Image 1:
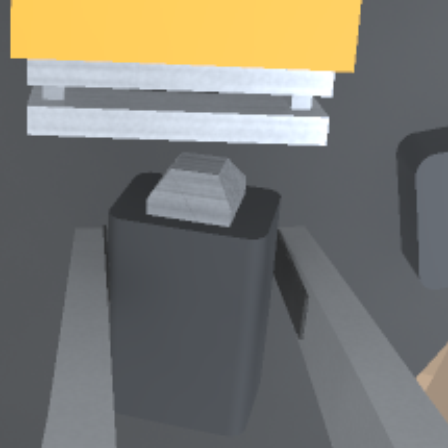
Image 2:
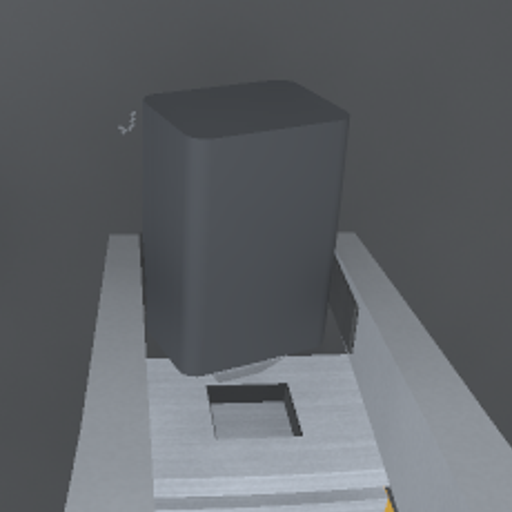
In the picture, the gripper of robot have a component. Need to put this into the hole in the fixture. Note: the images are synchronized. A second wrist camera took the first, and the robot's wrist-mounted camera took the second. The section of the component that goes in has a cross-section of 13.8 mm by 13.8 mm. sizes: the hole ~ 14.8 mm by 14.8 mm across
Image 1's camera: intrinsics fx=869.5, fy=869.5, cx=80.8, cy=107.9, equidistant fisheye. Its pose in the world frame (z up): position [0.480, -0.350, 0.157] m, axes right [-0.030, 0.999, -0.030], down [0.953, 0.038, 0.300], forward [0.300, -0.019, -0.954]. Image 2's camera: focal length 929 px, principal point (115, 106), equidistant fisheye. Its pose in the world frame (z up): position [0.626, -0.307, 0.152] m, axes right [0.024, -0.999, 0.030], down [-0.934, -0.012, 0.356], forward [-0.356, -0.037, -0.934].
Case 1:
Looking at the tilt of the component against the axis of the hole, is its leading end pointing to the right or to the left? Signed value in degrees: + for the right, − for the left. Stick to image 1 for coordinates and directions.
-1.2
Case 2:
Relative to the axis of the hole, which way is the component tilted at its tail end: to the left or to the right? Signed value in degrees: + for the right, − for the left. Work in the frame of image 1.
+1.2
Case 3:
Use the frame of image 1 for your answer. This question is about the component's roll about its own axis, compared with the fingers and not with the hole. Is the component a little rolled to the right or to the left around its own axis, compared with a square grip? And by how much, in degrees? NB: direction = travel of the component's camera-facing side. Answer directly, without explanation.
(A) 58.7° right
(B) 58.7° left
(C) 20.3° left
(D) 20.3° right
C
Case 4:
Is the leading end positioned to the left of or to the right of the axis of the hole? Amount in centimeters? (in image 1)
0.50 cm right
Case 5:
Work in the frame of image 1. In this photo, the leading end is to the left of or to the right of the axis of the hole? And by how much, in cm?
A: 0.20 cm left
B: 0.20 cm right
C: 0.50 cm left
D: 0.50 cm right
D
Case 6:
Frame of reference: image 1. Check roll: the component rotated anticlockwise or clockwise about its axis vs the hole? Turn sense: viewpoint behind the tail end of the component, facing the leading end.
anticlockwise
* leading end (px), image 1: (200, 163)
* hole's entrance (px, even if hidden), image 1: (173, 104)
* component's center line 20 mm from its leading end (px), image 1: (193, 269)
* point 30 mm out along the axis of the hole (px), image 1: (161, 270)
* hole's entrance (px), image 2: (253, 410)
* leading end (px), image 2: (229, 365)
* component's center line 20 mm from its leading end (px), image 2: (236, 264)
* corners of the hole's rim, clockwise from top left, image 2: (207, 386), (286, 383), (301, 435), (216, 438)
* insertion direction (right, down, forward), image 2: [-0.02, 0.93, 0.36]
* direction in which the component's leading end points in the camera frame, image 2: [0.00, 0.94, 0.33]
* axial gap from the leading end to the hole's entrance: 1.00 cm
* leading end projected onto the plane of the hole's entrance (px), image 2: (224, 410)
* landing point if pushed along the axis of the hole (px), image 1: (204, 105)
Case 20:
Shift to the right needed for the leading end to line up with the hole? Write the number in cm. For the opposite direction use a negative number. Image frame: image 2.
+0.50
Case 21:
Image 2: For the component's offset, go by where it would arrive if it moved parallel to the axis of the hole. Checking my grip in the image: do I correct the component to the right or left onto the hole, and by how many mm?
Right, 5.0 mm
